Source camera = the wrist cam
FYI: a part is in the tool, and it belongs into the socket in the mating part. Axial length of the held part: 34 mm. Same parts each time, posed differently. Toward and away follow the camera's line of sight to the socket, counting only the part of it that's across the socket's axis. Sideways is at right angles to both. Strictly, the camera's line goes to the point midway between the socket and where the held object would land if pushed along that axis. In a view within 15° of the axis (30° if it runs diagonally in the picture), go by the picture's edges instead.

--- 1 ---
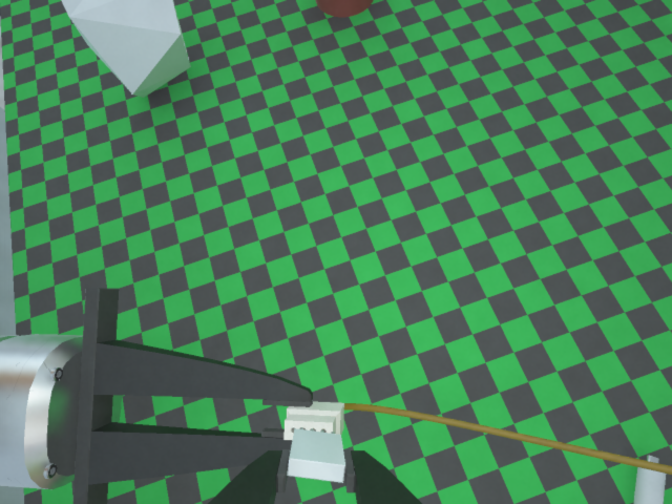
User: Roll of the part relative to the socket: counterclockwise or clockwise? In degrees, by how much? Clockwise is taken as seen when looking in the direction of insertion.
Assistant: clockwise, 7.1°
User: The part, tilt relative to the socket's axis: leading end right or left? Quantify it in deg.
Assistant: left, 7.9°
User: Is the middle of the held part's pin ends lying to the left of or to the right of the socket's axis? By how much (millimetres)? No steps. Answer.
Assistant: right, 2.5 mm
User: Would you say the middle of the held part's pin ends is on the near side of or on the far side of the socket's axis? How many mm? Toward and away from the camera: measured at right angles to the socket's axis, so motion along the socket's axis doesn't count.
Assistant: near side, 3.2 mm
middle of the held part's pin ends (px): [316, 431]

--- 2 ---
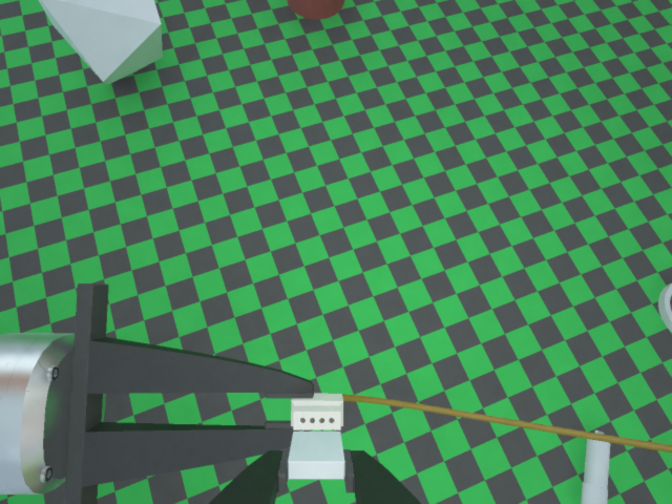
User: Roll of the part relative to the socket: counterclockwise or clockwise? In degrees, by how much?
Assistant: 0.0°
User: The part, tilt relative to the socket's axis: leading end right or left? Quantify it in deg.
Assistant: 0.0°
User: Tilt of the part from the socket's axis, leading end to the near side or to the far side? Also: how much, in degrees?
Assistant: 0.0°
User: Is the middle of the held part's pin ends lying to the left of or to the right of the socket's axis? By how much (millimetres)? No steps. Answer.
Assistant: 0.0 mm
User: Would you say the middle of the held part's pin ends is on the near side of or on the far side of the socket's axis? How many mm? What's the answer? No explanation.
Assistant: 0.0 mm
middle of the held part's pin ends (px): [316, 431]

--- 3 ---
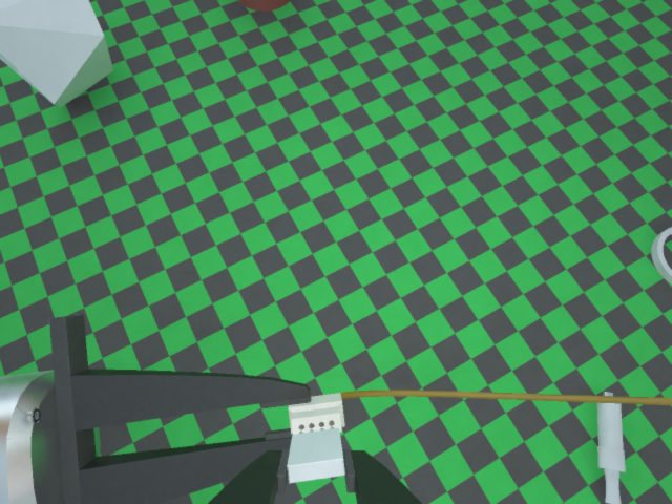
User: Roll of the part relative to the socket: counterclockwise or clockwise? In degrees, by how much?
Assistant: 0.0°
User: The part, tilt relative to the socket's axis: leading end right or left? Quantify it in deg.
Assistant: 0.0°
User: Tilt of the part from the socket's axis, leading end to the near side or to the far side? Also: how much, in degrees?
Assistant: far side, 0.4°
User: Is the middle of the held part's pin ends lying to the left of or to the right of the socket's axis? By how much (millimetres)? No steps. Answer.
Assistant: right, 0.1 mm
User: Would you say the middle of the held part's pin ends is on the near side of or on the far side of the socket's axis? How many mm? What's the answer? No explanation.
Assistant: near side, 0.1 mm
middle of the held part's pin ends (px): [316, 430]

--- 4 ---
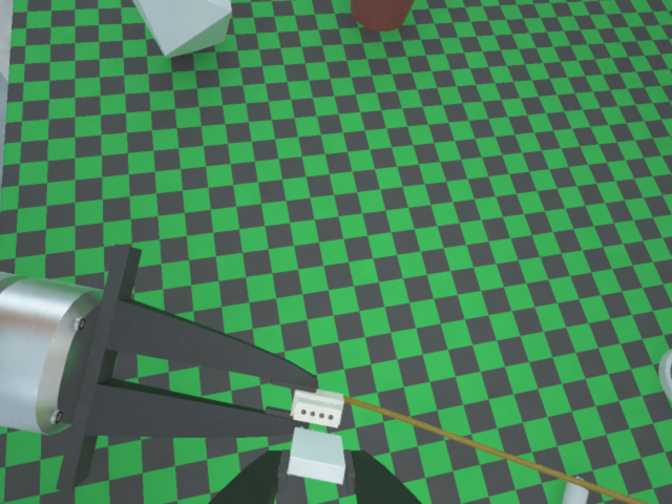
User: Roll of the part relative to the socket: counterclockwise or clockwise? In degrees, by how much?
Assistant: 0.0°
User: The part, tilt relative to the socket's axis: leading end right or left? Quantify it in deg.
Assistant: left, 0.1°
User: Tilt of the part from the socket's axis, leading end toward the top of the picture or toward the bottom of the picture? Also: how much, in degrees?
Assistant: 0.0°
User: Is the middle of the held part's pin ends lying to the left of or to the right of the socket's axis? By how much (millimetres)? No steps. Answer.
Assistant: 0.0 mm
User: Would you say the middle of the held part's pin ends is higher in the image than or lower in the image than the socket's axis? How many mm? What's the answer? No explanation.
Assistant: lower, 0.2 mm
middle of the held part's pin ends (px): [316, 431]

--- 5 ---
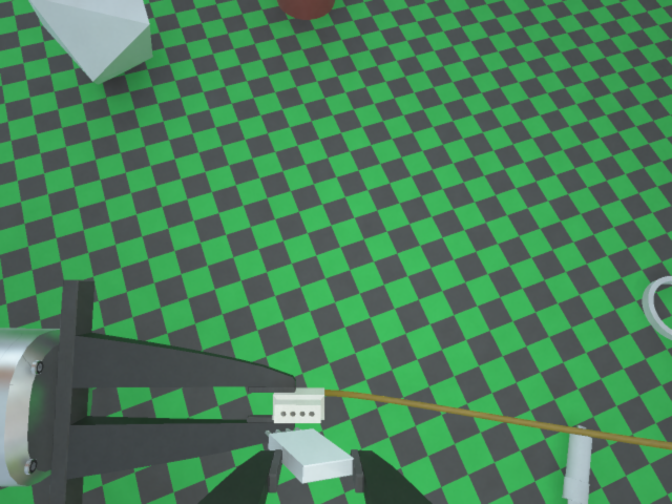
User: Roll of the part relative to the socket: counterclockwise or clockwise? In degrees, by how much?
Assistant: clockwise, 1.8°
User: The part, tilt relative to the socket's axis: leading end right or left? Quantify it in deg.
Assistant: left, 25.8°
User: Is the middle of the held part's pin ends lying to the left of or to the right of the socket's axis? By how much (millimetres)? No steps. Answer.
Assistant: left, 3.9 mm
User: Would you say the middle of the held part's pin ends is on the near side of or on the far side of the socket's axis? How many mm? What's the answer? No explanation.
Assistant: far side, 1.5 mm
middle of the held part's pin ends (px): [282, 430]

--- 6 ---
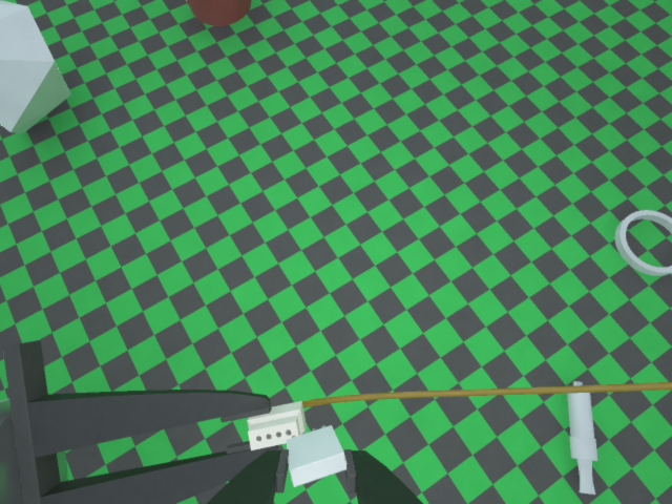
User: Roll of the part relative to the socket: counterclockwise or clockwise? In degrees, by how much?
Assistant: counterclockwise, 4.3°
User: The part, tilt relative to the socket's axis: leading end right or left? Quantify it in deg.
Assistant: left, 5.5°
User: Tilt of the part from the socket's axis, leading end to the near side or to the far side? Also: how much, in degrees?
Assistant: far side, 1.8°
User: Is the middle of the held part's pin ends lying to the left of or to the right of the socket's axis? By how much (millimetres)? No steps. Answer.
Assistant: right, 11.6 mm
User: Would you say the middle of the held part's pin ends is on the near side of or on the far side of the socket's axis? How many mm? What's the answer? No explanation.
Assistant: near side, 5.6 mm
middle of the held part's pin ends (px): [308, 432]

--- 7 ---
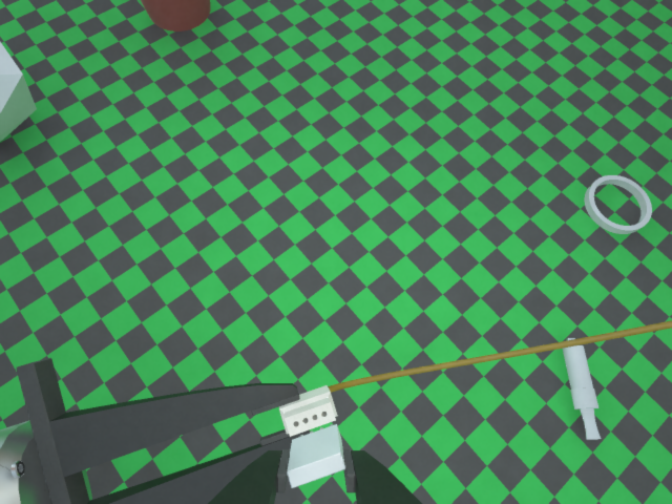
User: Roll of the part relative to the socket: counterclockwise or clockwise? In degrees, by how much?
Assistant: counterclockwise, 1.0°
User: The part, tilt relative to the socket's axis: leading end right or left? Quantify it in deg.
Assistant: right, 5.0°
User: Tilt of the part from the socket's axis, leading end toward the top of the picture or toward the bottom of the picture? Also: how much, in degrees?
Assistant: up, 1.1°
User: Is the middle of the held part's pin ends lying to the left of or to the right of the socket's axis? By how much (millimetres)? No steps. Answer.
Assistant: right, 1.6 mm
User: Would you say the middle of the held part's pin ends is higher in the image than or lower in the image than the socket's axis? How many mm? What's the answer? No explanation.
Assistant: lower, 1.7 mm
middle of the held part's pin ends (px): [316, 431]

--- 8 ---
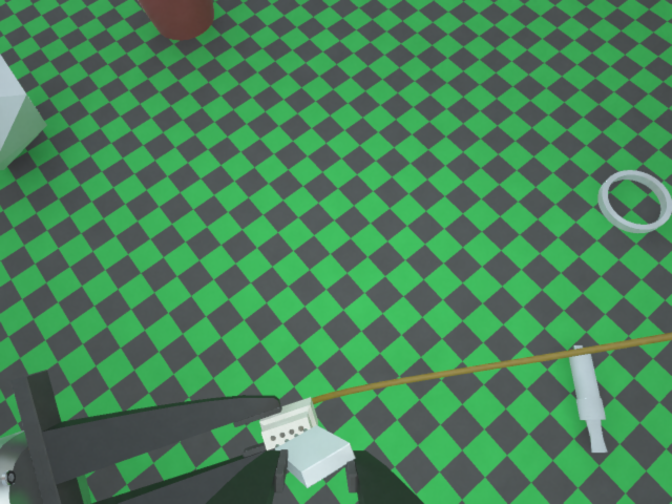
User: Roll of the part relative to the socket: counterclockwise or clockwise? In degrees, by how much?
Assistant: counterclockwise, 4.3°
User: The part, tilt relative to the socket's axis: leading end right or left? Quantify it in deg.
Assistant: left, 19.1°
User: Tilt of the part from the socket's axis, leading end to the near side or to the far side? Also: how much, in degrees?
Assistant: far side, 9.1°
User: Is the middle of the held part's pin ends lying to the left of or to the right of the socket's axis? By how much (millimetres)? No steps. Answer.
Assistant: right, 1.8 mm
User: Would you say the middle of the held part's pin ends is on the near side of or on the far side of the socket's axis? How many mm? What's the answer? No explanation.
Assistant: near side, 2.5 mm
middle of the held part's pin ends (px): [291, 438]
